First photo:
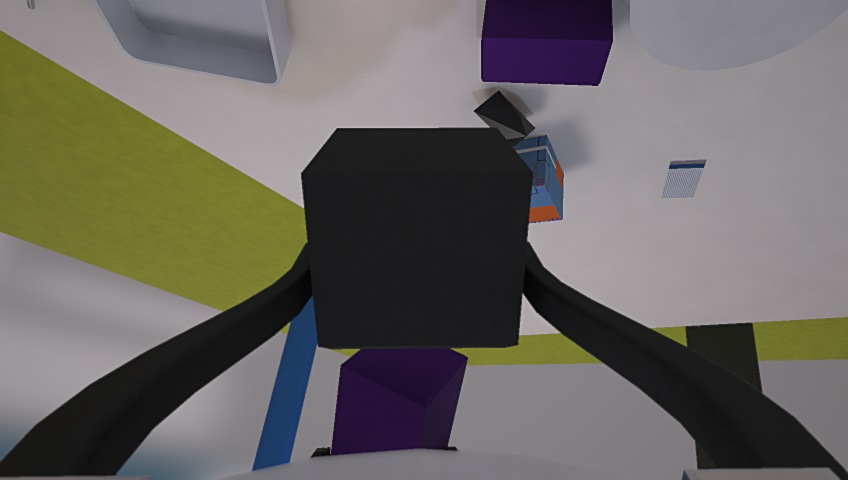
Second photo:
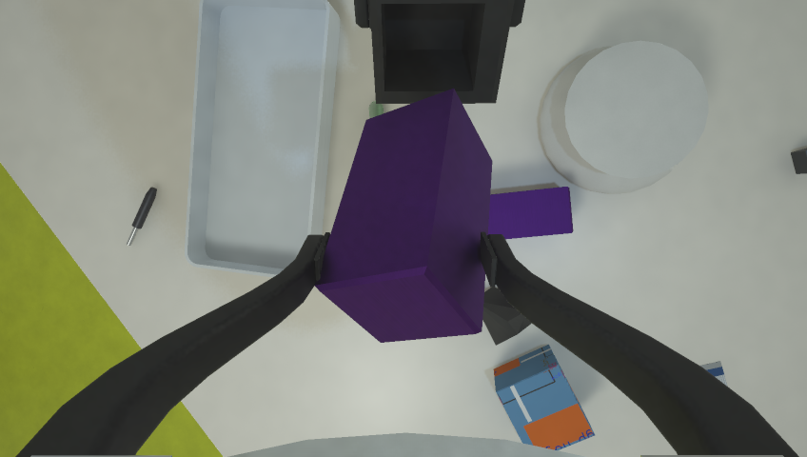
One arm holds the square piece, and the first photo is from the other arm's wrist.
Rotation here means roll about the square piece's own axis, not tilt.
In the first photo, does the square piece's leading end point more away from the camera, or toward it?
toward
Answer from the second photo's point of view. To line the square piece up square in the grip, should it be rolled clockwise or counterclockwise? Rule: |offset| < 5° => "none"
clockwise
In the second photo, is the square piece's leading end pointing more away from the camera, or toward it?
away
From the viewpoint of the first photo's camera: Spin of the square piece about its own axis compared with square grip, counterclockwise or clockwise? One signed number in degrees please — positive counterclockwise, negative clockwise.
-29
